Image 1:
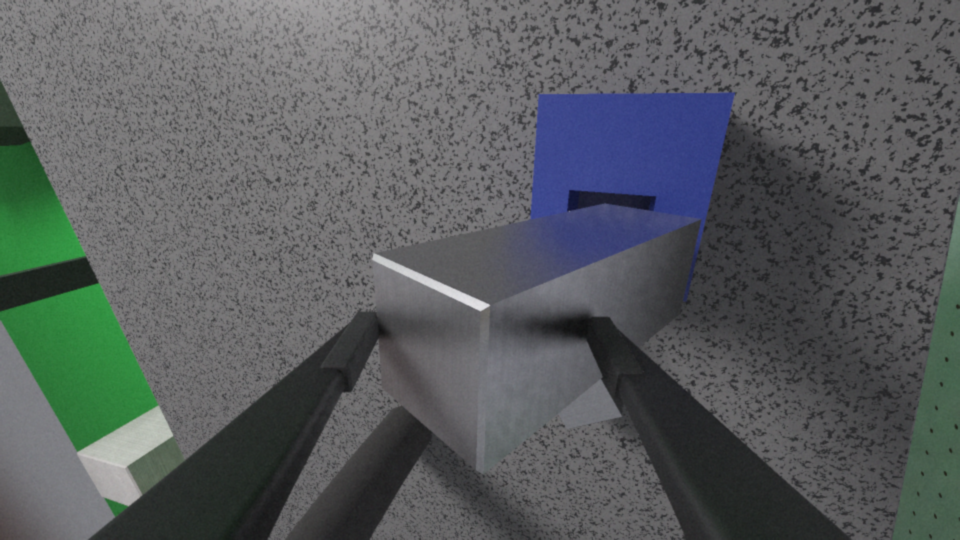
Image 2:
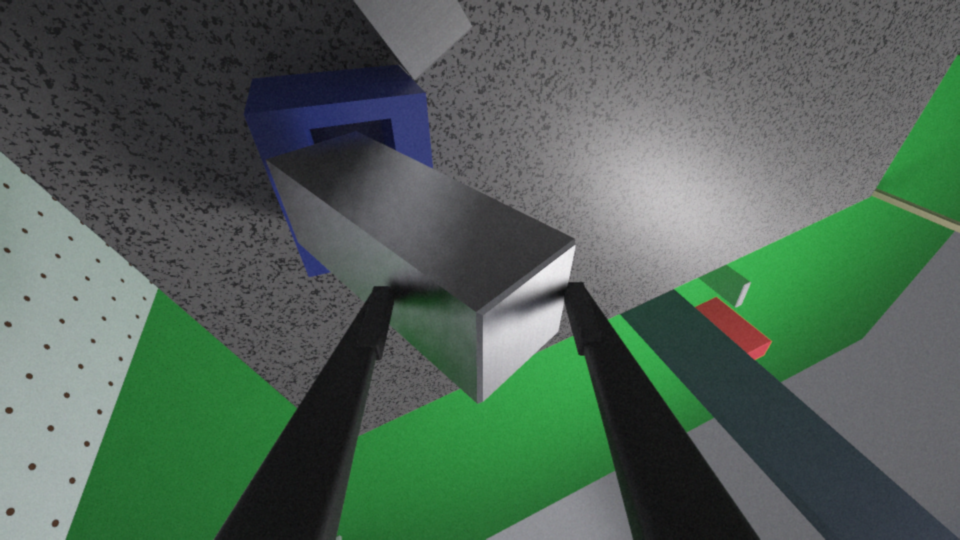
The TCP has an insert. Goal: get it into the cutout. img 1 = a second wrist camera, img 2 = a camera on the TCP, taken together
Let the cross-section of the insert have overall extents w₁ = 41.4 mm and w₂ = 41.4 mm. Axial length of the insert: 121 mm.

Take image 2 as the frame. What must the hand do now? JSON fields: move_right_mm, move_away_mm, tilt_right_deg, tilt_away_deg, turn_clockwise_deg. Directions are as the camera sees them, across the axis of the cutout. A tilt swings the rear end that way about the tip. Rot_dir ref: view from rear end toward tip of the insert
{"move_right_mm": 17.9, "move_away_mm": 2.2, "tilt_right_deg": -24, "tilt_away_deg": -1, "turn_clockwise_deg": 0}
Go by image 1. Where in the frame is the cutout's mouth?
(605, 233)
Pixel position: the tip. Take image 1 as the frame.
(642, 256)
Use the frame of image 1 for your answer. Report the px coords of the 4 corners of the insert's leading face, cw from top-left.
(608, 206), (698, 221), (678, 310), (597, 284)
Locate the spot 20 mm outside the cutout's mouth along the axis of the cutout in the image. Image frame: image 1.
(602, 243)
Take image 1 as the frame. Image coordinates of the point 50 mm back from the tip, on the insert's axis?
(582, 283)
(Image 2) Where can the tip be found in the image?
(325, 186)
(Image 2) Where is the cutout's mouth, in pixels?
(358, 163)
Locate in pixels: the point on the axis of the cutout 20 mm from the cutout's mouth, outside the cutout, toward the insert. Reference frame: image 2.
(363, 179)
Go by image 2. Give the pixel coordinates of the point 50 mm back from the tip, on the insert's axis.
(388, 229)
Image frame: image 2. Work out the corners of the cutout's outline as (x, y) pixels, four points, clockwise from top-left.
(304, 129), (390, 118), (402, 191), (327, 205)
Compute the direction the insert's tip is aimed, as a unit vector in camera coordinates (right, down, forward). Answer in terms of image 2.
[-0.72, -0.46, 0.52]
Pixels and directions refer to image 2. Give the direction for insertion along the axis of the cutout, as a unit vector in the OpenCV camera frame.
[-0.37, -0.60, 0.71]
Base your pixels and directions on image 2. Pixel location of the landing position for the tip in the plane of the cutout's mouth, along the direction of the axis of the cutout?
(321, 165)
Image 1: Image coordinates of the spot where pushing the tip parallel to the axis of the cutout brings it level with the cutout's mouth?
(641, 241)
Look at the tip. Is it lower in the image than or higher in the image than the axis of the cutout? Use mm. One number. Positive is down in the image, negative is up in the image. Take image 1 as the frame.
+3
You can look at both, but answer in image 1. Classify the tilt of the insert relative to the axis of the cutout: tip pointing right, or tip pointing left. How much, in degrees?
right, 24 degrees
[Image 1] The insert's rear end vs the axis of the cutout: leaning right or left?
left
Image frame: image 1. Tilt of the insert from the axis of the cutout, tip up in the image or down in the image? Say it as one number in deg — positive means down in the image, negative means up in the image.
+1
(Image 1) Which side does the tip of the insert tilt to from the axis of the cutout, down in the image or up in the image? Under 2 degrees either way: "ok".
ok
